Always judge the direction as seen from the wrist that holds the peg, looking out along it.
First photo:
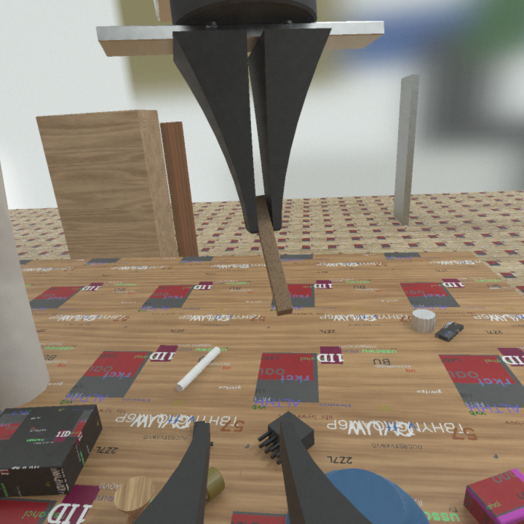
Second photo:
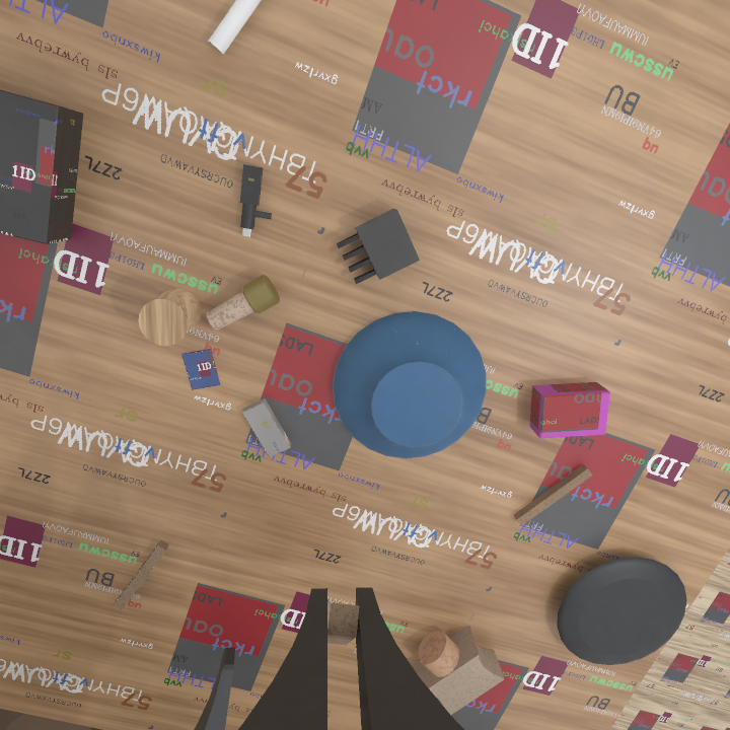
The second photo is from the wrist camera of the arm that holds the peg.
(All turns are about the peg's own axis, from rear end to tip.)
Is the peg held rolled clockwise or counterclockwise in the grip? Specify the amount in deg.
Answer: clockwise, 7°
